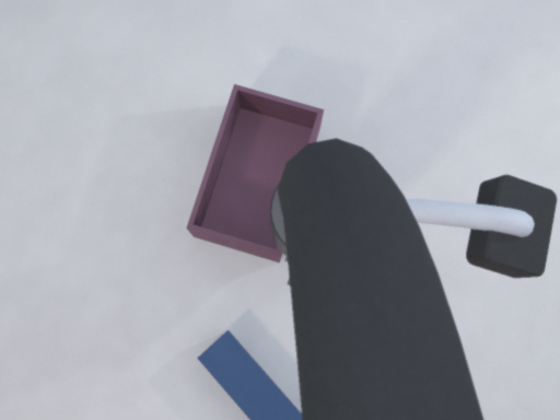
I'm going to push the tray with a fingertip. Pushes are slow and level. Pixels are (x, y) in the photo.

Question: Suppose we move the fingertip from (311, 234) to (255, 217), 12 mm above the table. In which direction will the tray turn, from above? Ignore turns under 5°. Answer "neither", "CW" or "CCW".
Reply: CW
